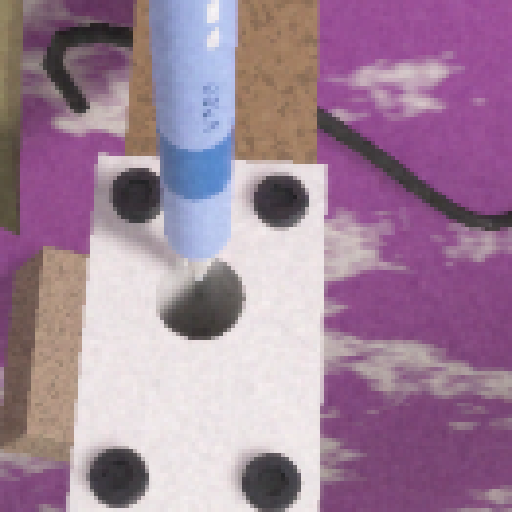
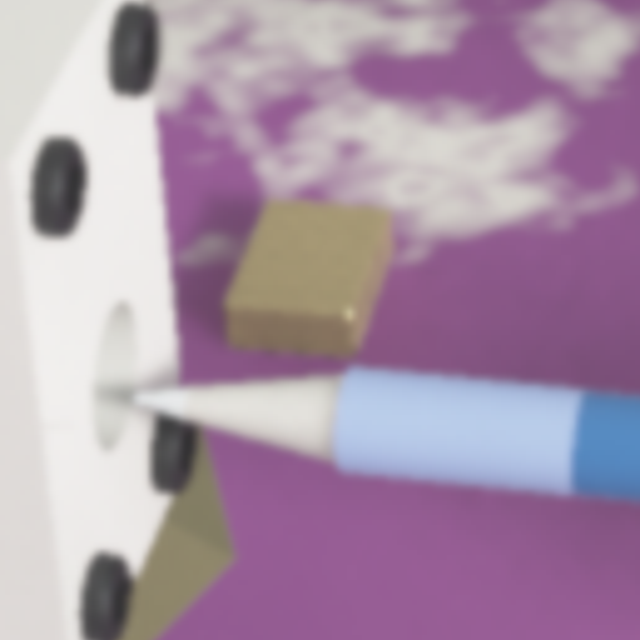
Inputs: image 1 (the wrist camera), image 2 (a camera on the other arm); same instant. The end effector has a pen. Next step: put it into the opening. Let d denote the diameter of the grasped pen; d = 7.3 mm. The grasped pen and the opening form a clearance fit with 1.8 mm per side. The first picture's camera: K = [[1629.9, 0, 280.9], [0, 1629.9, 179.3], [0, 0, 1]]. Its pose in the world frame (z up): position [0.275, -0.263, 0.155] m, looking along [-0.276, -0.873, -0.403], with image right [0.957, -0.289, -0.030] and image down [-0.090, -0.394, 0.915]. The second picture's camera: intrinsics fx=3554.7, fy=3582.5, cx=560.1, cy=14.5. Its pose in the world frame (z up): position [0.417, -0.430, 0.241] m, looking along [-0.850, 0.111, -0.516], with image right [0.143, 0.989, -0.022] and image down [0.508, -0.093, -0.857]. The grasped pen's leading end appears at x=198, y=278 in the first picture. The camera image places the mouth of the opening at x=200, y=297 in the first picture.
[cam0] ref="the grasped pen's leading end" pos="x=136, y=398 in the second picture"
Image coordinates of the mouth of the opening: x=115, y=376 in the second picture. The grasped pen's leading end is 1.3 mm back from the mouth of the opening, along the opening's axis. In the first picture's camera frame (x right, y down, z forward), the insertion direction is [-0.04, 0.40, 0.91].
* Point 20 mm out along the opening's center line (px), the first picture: x=198, y=235
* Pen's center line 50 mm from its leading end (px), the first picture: x=194, y=87
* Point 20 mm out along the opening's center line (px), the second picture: x=388, y=403
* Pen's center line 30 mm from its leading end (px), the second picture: x=547, y=439
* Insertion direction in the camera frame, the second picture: [-0.98, -0.08, 0.17]
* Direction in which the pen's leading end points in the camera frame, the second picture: [-0.98, -0.08, 0.17]
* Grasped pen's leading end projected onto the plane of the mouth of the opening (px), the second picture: x=118, y=396
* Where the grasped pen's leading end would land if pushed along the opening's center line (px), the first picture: x=199, y=282

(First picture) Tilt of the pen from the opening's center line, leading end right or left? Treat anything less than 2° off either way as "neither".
neither

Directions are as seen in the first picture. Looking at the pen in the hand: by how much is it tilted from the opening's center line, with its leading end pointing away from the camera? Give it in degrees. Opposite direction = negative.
0.0

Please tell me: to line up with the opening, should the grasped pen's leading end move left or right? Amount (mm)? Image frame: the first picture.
0 mm

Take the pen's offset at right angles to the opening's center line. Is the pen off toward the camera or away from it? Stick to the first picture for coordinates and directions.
away

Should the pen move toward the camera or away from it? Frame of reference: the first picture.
toward
